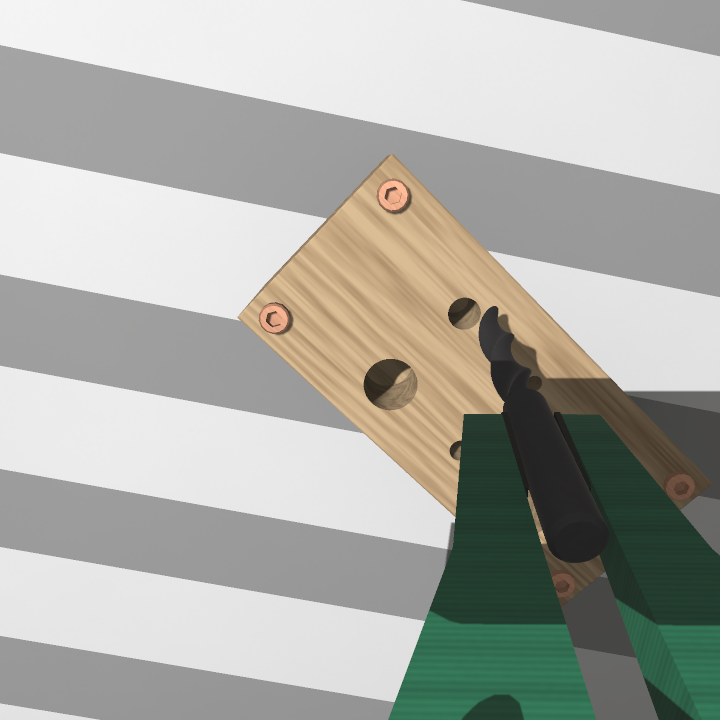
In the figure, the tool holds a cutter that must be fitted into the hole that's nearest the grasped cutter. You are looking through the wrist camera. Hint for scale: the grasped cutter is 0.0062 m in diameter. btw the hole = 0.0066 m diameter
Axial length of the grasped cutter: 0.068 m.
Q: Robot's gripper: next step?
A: Tilt the cutter's back end 7° toward the top of the picture, pivoting on its leading end. Move the cutter 3 mm left and 1 mm toward the bottom of the picture. Then push it straight in.
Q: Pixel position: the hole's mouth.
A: (464,313)
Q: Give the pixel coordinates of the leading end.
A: (488,319)
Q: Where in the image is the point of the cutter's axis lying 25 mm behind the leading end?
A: (510,372)
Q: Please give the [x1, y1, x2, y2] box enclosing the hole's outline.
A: [448, 297, 480, 329]
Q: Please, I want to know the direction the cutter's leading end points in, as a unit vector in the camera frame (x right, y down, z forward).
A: [0.04, -0.38, 0.92]
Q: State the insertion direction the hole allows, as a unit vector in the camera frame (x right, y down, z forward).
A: [0.01, -0.27, 0.96]
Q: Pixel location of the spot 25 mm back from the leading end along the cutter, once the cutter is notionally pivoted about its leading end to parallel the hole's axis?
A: (516,354)
